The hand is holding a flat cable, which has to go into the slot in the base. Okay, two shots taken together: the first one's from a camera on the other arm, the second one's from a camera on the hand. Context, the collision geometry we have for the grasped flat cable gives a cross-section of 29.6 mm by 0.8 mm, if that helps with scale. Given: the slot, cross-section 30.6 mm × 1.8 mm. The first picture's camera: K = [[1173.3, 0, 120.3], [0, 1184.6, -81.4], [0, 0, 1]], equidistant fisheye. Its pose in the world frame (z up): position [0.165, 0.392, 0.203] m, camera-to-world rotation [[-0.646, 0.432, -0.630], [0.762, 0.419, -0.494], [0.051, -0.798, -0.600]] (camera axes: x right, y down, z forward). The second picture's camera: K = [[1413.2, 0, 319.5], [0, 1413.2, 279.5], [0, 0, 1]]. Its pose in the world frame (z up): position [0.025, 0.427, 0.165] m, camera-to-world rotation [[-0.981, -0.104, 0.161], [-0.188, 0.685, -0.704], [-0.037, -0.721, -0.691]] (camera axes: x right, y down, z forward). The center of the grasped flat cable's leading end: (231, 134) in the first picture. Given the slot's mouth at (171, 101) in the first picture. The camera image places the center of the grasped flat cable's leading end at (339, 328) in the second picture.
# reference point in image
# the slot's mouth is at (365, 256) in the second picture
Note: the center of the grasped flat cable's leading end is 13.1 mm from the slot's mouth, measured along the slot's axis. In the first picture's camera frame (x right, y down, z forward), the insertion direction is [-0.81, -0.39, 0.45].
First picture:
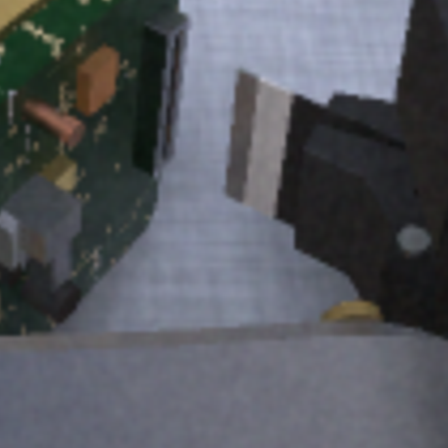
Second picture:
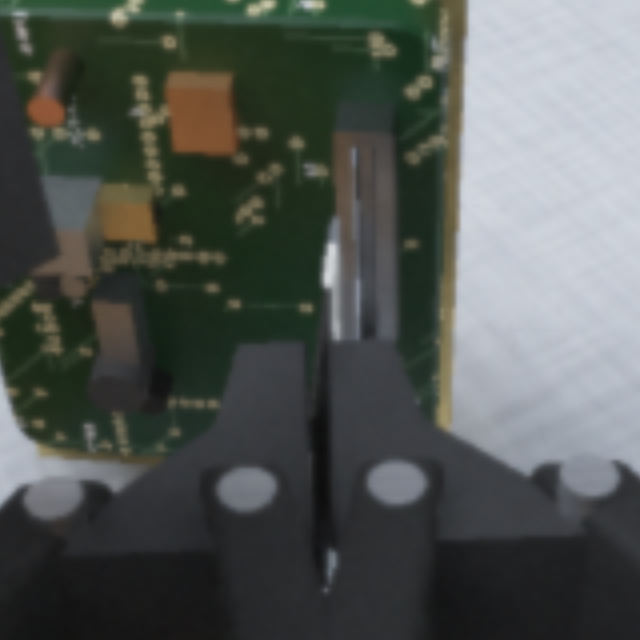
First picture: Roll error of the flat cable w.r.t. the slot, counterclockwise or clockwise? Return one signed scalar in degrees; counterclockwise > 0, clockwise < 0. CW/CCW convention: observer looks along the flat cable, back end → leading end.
0
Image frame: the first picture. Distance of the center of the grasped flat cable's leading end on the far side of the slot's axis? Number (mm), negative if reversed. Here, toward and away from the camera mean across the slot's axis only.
-2.3
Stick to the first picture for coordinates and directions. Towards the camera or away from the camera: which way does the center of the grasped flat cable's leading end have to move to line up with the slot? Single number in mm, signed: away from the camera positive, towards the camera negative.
2.3
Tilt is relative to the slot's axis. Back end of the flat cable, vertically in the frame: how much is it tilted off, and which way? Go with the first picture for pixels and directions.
3°, up
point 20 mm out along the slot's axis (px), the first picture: (269, 154)
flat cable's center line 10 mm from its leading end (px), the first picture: (283, 158)
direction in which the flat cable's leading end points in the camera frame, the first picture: [-0.82, -0.33, 0.46]
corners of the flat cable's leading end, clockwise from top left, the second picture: (332, 222), (340, 222), (345, 422), (338, 422)
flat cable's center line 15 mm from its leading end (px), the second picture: (326, 433)
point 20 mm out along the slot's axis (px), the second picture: (347, 389)
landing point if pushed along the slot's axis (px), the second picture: (351, 244)
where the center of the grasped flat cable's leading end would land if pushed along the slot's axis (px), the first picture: (167, 99)
